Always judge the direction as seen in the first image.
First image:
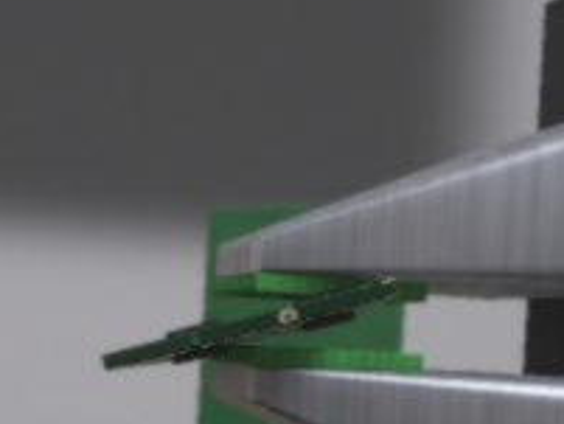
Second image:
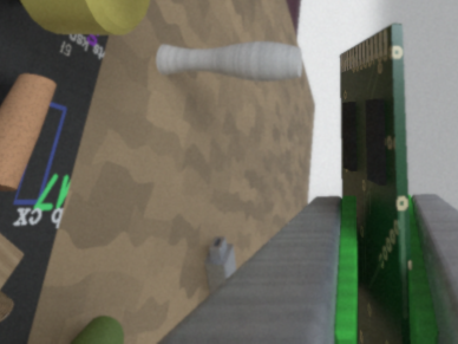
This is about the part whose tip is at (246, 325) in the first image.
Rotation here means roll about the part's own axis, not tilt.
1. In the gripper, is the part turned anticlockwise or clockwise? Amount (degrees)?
17 degrees anticlockwise
